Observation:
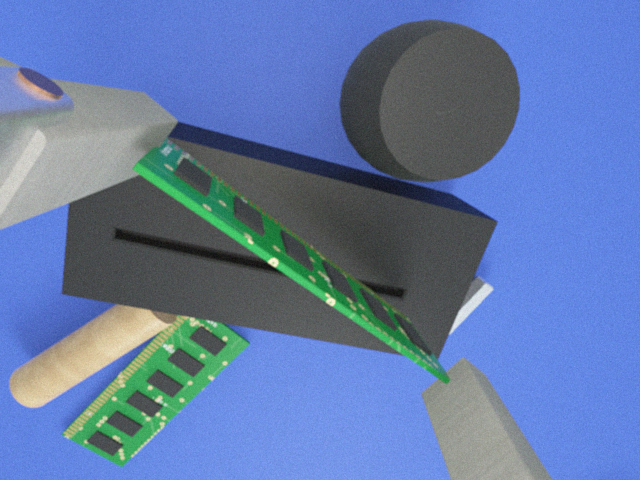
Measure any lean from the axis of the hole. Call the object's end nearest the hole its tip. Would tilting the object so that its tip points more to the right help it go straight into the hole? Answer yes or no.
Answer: yes
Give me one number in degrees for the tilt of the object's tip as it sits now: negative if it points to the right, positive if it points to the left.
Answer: +6°
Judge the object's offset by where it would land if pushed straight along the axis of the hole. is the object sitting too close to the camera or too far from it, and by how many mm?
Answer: too close to the camera, 10 mm
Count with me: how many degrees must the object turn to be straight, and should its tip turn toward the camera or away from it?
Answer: 2 degrees, away from the camera.
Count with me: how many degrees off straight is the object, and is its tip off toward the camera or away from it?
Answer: 2 degrees, toward the camera.
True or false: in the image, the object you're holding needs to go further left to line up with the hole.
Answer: True
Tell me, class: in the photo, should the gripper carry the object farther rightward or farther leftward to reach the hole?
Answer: It should carry it farther leftward.
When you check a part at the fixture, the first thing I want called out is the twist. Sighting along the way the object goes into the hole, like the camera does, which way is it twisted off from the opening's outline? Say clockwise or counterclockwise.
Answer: clockwise
